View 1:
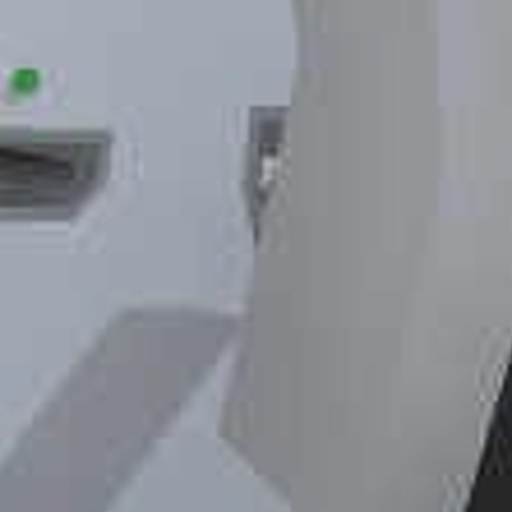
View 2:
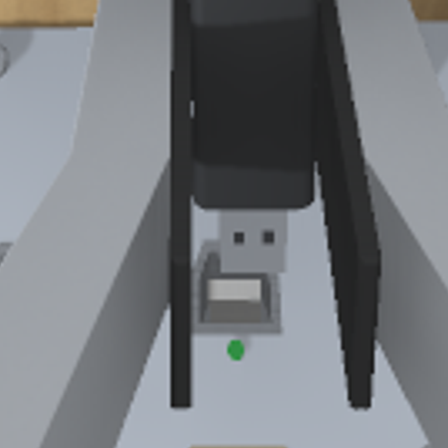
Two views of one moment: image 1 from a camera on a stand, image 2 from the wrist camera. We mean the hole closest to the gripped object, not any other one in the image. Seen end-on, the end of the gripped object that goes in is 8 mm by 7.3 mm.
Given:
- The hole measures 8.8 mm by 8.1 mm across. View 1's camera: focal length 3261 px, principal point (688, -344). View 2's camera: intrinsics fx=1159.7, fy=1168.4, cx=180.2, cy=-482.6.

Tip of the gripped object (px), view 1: (297, 218)
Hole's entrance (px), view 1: (300, 173)
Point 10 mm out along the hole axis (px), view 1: (381, 192)
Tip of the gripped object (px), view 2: (251, 248)
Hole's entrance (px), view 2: (234, 286)
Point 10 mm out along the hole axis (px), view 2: (232, 248)
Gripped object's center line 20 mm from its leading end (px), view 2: (251, 115)
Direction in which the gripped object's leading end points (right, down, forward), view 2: [0.02, 0.96, 0.28]
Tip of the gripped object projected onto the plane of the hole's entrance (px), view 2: (251, 258)
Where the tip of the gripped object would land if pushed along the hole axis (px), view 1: (273, 212)
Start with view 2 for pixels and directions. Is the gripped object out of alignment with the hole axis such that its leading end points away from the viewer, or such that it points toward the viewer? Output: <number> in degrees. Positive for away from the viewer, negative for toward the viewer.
-19
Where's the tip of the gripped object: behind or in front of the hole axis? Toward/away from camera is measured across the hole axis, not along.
Behind
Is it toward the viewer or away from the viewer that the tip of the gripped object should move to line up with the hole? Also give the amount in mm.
Toward, 3.0 mm
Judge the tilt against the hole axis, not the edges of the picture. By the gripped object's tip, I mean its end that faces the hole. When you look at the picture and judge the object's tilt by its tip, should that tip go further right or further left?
The tip should go further right.
